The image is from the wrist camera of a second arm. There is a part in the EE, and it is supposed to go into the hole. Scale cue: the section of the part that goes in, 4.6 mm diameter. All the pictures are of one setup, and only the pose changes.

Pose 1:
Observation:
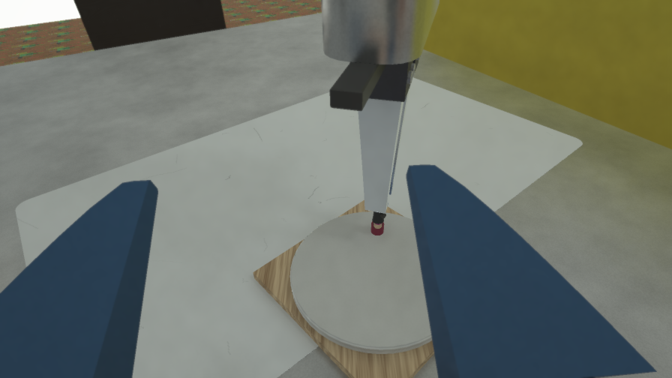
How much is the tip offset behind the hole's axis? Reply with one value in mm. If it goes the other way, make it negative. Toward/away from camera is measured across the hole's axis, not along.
-2
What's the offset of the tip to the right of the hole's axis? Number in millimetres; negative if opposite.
0

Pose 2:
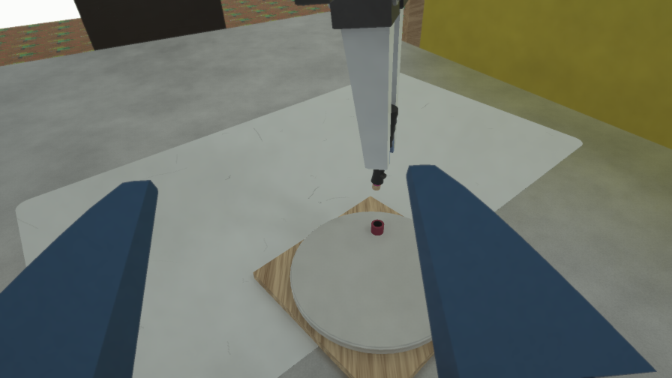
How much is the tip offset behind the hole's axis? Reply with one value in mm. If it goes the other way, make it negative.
0
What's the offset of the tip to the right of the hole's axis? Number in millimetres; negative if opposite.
-2

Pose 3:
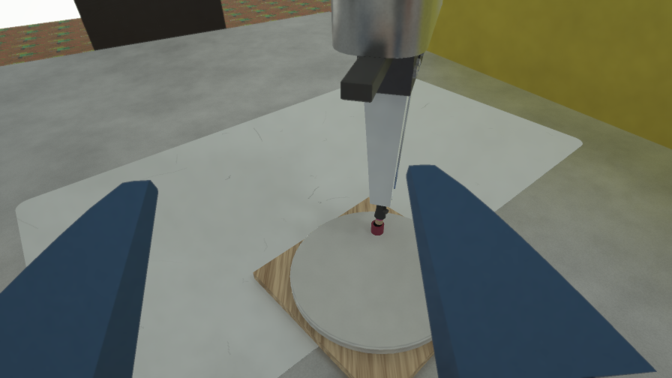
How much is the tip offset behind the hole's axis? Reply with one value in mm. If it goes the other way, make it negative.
+1
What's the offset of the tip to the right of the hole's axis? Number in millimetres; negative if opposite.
+1

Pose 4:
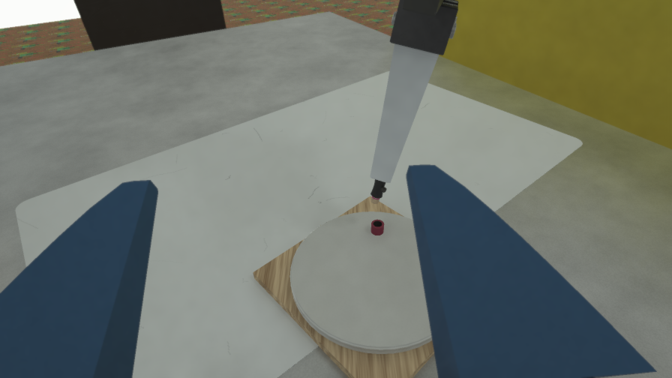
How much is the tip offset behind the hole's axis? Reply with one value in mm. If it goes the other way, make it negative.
+3
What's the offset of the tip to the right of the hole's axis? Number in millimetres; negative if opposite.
-3
